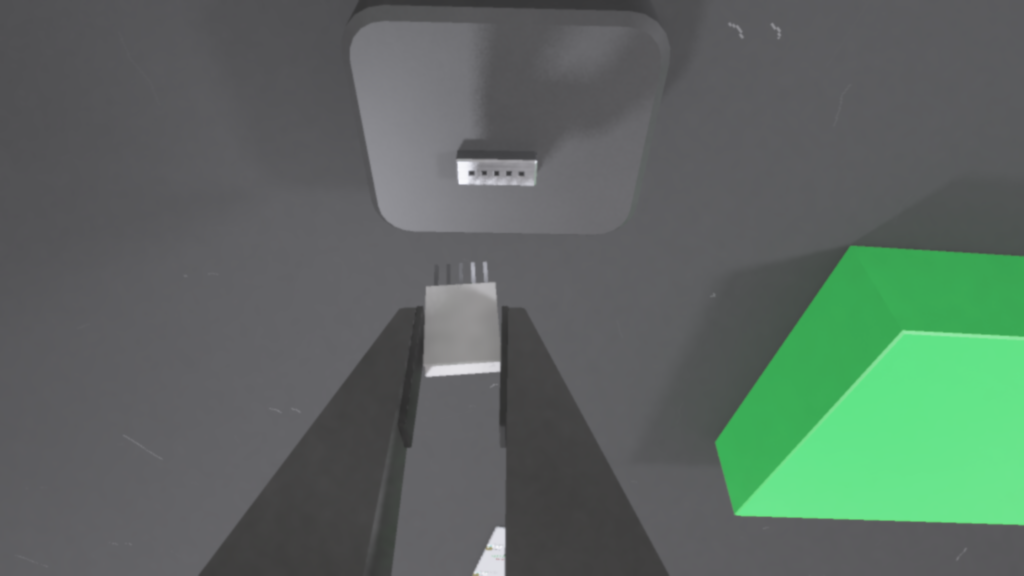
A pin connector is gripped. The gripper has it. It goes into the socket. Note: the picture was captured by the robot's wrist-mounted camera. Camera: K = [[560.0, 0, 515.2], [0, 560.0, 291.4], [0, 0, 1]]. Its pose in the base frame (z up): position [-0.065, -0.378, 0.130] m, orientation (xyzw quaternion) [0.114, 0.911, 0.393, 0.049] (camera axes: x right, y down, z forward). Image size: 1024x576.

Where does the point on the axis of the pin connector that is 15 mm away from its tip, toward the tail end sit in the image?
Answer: (462, 318)

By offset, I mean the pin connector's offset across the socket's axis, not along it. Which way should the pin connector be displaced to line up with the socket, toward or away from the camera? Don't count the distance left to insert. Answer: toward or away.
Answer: toward

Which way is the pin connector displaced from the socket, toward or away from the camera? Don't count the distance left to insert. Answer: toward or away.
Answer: away

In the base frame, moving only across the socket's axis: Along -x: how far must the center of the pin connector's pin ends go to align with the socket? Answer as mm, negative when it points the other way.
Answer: 11

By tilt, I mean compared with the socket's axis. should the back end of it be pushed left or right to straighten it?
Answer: left

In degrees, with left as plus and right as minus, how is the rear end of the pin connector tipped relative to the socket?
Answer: -4.9°

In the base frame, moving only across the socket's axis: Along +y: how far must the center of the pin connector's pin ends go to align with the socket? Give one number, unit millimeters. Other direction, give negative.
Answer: -12

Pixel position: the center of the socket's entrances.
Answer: (496, 173)

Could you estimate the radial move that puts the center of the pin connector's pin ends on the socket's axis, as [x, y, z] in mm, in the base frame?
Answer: [-11.0, -12.5, 0.0]

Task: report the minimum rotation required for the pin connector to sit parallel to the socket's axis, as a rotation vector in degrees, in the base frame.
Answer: [2, 5, 0]

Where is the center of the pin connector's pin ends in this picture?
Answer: (460, 264)

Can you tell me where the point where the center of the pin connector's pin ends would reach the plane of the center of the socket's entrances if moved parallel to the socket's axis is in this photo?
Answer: (464, 229)

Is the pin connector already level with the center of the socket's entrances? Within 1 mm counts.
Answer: No
